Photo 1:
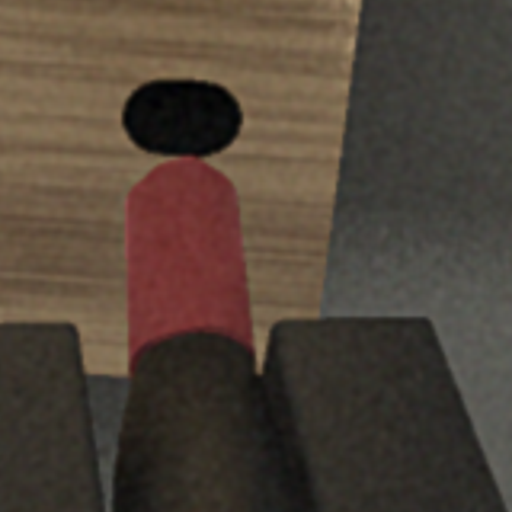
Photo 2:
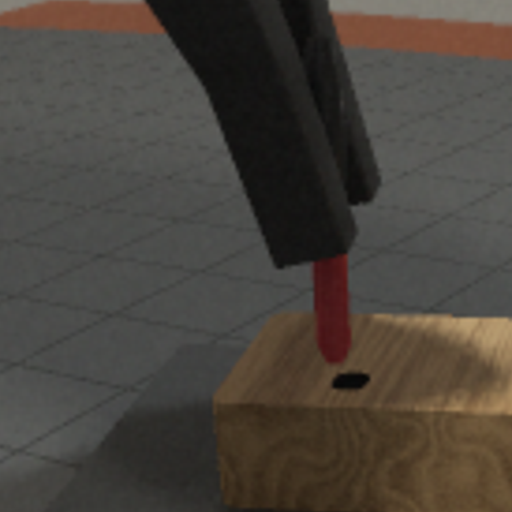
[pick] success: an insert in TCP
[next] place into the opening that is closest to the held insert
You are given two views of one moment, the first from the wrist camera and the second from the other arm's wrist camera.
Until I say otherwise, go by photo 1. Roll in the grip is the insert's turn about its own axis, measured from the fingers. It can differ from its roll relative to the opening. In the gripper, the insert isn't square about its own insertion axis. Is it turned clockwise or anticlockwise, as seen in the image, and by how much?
anticlockwise, 21°

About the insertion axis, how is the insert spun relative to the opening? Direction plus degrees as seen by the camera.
CCW 22°

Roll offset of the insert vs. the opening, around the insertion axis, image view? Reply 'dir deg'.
ccw 22

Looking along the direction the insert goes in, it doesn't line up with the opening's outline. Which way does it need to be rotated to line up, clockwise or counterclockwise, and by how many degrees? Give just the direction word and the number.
clockwise 22

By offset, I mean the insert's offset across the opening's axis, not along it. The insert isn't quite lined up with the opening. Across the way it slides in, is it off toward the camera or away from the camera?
away

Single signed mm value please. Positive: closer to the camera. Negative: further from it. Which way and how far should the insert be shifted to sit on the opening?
2
